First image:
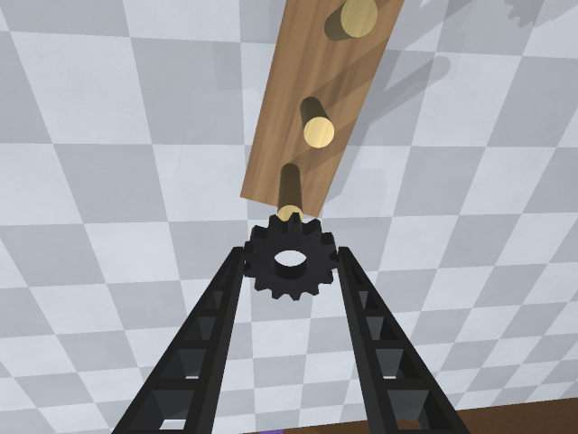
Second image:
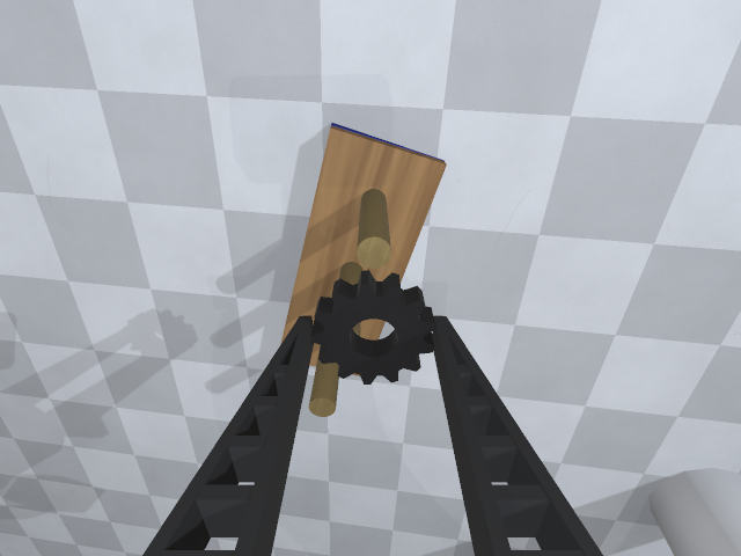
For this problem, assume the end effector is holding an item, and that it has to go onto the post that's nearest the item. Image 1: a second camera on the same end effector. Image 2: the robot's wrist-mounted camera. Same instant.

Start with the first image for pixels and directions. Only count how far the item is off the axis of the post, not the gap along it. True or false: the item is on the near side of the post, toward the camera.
True
